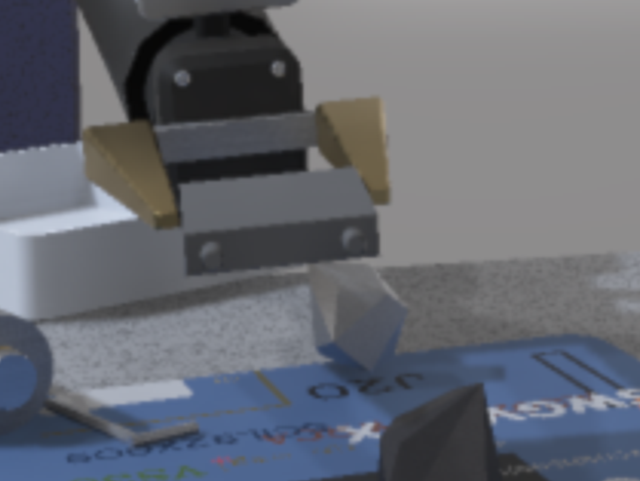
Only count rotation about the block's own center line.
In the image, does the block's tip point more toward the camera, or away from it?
Toward
